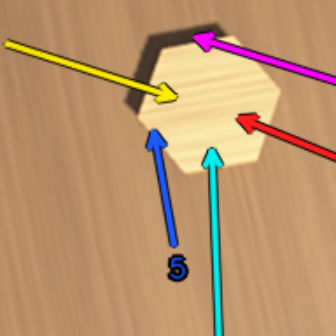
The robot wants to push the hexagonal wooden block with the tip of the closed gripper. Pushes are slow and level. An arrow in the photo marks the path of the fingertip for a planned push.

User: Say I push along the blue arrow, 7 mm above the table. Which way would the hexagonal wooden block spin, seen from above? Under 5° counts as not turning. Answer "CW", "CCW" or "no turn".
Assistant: CW
